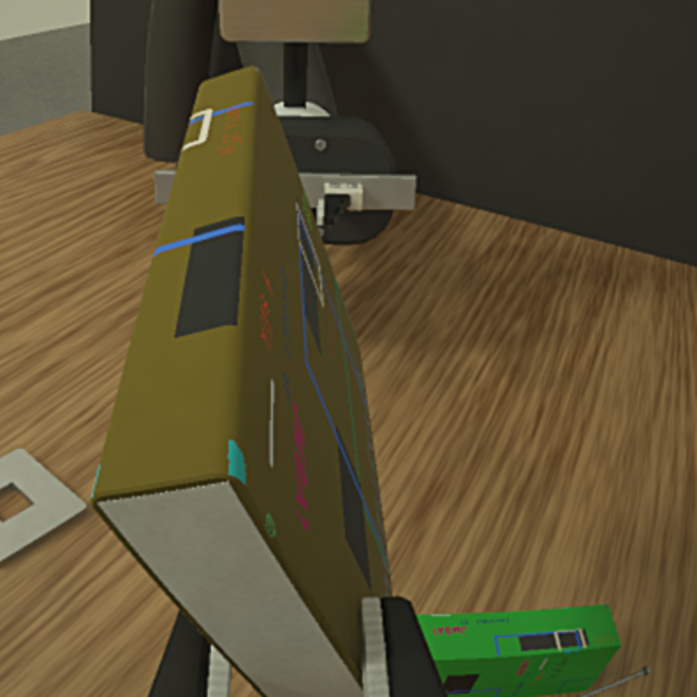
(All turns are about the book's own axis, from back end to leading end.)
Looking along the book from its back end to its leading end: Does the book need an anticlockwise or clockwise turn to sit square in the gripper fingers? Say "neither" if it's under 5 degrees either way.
clockwise
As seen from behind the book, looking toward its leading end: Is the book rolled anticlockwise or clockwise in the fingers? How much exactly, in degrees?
anticlockwise, 20 degrees
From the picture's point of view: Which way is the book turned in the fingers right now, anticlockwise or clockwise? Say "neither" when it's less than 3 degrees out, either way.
anticlockwise
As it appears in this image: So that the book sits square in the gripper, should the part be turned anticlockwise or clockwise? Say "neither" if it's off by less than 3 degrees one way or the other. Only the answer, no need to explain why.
clockwise
